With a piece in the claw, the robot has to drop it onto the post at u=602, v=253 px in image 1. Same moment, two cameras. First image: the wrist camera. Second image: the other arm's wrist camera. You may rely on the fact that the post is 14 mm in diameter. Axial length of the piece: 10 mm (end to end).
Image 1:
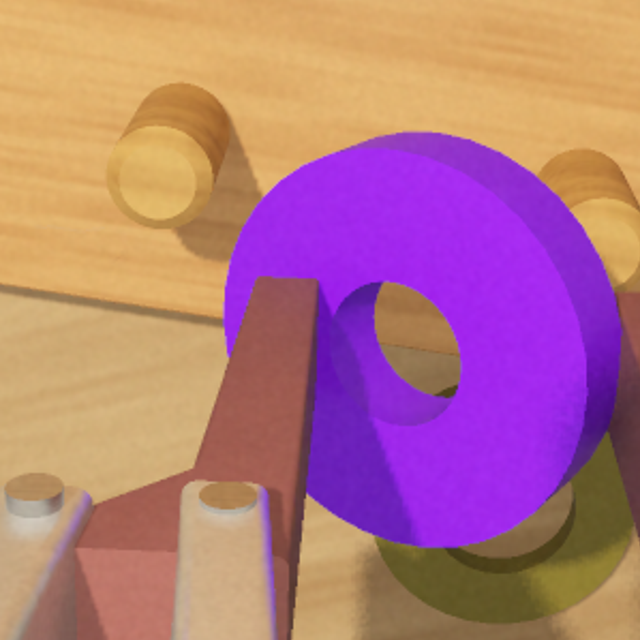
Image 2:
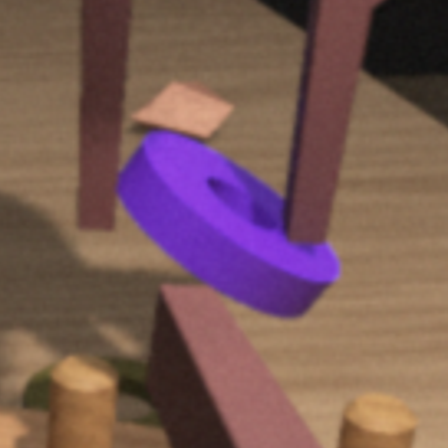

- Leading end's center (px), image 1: (436, 329)
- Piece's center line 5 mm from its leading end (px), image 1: (415, 341)
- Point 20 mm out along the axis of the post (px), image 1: (623, 307)
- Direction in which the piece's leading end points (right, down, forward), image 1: [0.51, -0.30, 0.80]
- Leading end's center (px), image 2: (211, 242)
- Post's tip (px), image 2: (85, 366)
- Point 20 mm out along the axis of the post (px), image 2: (91, 279)
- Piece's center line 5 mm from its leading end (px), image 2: (227, 222)
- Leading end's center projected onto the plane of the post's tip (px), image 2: (196, 375)
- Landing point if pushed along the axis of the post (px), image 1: (429, 245)
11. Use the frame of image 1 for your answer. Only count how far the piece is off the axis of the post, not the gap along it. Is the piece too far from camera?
No
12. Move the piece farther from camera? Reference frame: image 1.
Yes
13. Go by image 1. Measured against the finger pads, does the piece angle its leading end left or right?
Right
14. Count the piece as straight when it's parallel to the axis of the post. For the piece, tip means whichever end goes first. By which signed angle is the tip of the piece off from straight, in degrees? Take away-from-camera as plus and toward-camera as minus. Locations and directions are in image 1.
+10°
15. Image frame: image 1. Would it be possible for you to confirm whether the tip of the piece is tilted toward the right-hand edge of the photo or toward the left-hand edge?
It is tilted toward the right-hand edge.
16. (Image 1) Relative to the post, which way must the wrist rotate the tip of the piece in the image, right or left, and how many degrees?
Left, 29 degrees
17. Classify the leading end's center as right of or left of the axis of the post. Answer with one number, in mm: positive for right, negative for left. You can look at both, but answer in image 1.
-21.8
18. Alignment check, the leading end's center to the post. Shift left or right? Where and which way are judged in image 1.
Right
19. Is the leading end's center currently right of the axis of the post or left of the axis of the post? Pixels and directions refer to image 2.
Right
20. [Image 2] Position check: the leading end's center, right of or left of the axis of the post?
Right
